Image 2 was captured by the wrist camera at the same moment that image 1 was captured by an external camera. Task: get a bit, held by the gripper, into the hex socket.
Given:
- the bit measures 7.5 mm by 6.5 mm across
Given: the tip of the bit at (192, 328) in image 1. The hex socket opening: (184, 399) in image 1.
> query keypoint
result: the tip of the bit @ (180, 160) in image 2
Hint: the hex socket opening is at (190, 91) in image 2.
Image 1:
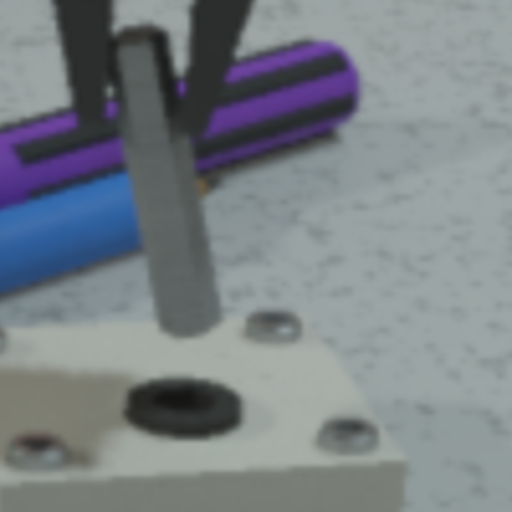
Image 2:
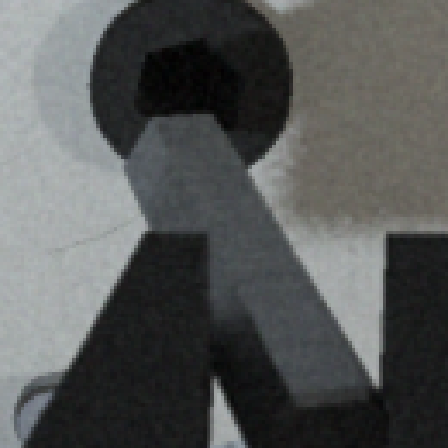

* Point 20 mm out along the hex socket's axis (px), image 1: (197, 238)
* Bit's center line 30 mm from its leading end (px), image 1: (145, 85)
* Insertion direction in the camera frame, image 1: [-0.12, 0.95, 0.28]
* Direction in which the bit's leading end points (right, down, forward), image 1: [0.13, 0.94, 0.30]
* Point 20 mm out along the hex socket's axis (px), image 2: (171, 217)
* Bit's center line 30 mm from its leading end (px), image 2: (298, 389)
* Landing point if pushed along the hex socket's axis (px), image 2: (187, 111)
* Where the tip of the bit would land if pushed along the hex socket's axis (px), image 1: (186, 395)

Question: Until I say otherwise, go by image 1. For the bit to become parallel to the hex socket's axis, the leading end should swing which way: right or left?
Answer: Left

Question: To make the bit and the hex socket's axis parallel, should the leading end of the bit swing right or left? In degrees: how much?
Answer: Left, 14°

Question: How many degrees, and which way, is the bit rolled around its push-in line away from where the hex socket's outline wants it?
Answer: 17° clockwise.

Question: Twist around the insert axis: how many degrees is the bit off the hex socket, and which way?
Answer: 17°, clockwise

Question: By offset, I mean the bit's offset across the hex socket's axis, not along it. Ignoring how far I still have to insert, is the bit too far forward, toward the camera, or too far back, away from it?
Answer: It's too far back.

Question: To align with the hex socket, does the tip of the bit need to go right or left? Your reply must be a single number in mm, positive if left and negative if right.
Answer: 0.2
